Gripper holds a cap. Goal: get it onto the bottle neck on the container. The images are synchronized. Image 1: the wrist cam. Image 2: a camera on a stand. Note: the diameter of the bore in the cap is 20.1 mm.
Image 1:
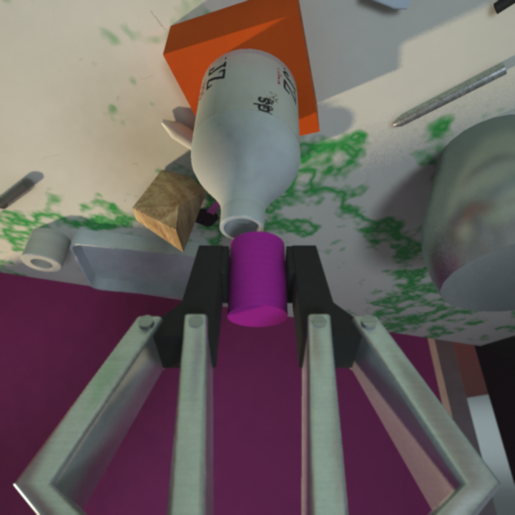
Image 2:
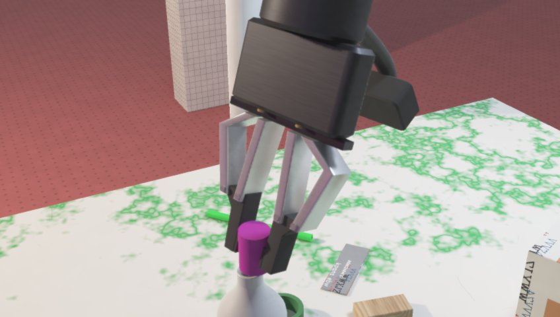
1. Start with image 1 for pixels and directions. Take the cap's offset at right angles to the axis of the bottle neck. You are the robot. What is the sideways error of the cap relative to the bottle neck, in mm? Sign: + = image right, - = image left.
+6.8 mm
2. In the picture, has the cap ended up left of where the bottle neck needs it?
No
